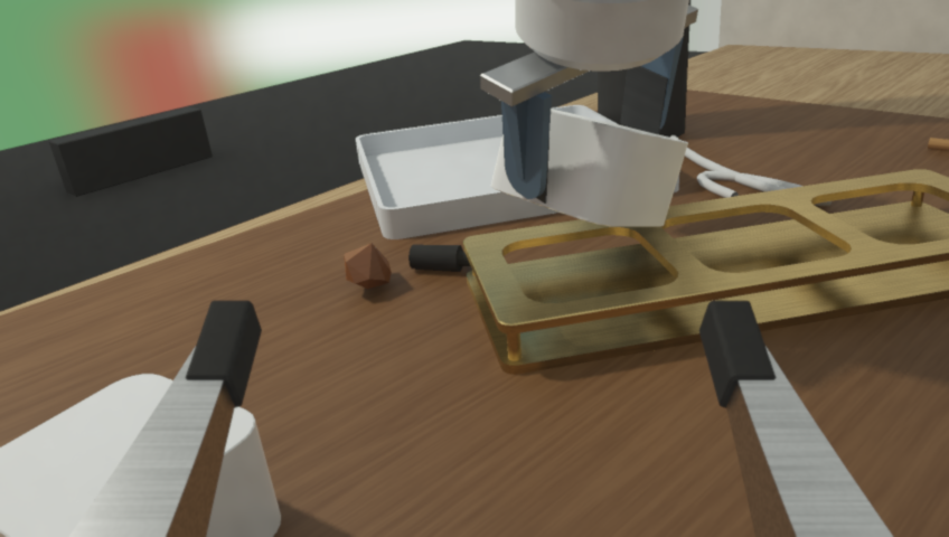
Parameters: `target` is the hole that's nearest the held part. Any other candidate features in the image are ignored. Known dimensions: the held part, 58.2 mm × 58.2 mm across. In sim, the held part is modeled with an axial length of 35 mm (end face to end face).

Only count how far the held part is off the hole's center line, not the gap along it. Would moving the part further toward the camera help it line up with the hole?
Yes
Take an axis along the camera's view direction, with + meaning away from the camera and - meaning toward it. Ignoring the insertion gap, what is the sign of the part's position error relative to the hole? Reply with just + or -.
+
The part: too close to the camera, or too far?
Too far
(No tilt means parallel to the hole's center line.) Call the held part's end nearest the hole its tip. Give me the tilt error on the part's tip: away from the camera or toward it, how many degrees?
Toward the camera, 13°
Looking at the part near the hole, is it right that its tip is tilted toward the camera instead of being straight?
Yes
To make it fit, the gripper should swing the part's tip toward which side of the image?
Right
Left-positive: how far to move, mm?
-2.5 mm
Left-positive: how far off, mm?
2.5 mm
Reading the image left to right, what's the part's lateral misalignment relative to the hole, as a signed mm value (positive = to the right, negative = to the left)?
-2.5 mm
